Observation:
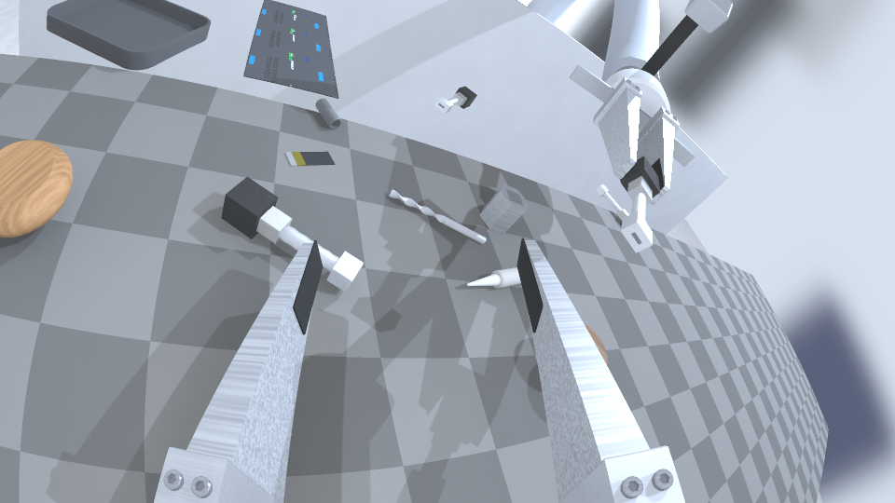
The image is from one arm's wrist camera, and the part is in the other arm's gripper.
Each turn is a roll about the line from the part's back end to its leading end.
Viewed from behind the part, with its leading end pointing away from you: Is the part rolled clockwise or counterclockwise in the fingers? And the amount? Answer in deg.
Counterclockwise, 16 degrees

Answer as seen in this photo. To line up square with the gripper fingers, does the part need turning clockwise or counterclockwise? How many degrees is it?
Counterclockwise, 16 degrees

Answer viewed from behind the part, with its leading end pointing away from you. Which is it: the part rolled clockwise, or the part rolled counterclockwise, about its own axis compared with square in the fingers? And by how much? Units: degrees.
Counterclockwise, 16 degrees

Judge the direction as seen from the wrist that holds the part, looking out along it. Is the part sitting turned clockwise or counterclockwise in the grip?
Counterclockwise
